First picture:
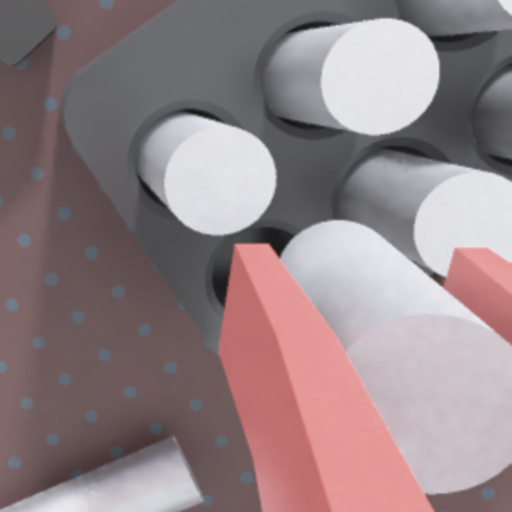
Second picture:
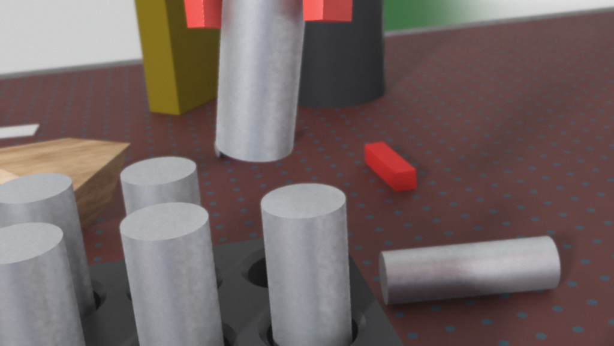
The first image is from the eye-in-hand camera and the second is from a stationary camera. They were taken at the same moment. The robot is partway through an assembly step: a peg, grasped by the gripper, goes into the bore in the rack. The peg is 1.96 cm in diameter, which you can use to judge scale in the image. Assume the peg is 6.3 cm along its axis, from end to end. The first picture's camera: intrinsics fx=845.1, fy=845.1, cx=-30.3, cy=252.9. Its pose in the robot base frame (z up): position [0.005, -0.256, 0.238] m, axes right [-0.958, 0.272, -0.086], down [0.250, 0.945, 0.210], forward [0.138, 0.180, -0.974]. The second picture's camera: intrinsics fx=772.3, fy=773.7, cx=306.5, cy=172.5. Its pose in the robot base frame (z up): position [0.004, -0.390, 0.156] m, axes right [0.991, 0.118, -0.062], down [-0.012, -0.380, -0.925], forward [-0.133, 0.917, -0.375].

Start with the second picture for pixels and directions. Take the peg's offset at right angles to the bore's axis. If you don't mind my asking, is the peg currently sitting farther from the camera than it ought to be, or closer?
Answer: closer
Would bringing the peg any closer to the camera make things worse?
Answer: Yes
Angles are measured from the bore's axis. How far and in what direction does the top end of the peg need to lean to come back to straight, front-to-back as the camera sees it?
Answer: 6° away from the camera
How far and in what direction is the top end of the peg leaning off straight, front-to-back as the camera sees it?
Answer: 6° toward the camera
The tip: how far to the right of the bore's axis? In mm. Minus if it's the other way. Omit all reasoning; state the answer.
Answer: -5.9
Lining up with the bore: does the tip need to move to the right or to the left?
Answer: Right
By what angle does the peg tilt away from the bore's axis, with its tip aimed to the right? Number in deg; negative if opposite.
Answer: -9
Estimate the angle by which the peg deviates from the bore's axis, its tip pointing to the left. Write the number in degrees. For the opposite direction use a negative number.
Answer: 9
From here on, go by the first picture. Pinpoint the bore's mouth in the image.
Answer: [265, 278]
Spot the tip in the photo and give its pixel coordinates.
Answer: [336, 276]
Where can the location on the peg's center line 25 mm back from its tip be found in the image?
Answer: [361, 312]
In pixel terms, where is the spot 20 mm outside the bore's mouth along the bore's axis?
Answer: [291, 302]
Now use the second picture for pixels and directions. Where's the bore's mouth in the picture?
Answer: [287, 264]
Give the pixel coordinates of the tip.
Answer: [254, 144]
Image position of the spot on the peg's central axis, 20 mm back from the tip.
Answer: [259, 70]
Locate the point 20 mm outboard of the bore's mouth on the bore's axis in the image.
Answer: [281, 200]
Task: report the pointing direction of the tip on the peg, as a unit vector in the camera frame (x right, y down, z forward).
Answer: [-0.10, 0.89, 0.45]
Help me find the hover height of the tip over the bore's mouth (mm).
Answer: 40.0 mm
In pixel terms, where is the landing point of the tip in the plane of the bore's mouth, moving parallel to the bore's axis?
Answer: [267, 282]
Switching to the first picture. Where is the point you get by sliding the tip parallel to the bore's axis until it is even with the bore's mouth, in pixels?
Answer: [275, 233]
